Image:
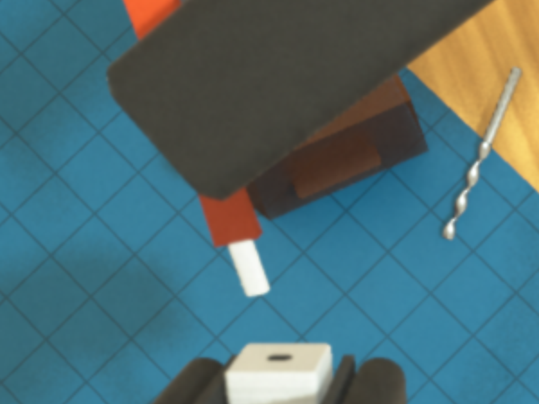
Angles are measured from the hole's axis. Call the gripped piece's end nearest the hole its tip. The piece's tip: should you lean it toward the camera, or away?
toward

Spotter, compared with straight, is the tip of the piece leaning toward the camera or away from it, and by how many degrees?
Away from the camera, 3°

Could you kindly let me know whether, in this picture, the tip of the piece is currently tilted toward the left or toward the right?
The tip is tilted toward the right.

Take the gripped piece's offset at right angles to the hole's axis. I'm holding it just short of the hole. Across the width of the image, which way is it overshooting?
To the left.

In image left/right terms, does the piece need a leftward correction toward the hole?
No

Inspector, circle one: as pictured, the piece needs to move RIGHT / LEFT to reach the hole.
Right
